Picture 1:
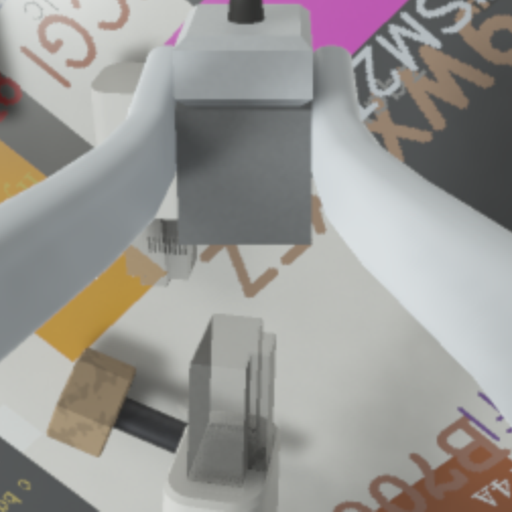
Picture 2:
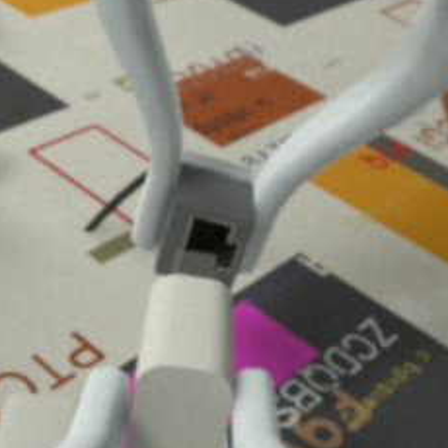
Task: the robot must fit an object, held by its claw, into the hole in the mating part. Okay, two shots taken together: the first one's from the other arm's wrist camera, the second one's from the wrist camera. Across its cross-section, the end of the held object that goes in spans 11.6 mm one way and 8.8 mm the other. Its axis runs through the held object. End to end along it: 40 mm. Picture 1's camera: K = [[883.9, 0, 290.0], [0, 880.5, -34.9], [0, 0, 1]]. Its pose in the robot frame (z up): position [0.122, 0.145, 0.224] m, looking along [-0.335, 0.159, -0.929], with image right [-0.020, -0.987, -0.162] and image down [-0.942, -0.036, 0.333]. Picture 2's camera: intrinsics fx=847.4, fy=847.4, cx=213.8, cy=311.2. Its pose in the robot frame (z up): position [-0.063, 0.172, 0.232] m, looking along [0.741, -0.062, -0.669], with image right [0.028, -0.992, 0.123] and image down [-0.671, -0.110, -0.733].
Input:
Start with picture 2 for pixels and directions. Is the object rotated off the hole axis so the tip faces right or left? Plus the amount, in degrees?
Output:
Right, 1°
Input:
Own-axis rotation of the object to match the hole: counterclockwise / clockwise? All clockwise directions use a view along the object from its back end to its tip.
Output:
Clockwise
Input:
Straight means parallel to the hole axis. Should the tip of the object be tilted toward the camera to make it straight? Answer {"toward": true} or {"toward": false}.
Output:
{"toward": true}
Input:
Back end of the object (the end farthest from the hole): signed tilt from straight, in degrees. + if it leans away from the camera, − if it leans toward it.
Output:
-7°
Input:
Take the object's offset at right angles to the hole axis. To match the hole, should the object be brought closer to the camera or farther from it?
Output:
Farther
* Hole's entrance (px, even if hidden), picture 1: (248, 211)
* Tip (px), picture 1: (228, 338)
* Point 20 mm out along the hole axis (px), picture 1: (250, 357)
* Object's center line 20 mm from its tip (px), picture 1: (223, 490)
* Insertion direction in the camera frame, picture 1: [0.00, -0.98, -0.22]
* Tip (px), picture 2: (191, 283)
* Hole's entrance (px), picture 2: (203, 249)
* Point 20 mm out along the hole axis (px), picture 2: (201, 312)
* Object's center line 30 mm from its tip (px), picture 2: (182, 383)
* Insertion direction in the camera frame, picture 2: [0.01, -0.58, 0.82]
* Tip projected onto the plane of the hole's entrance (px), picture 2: (194, 235)
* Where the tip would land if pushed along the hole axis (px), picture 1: (226, 220)
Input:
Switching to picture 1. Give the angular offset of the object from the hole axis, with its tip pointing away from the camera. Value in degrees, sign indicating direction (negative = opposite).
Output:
+6
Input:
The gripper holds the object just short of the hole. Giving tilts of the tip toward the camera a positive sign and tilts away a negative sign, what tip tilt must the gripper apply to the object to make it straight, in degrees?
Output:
+6°
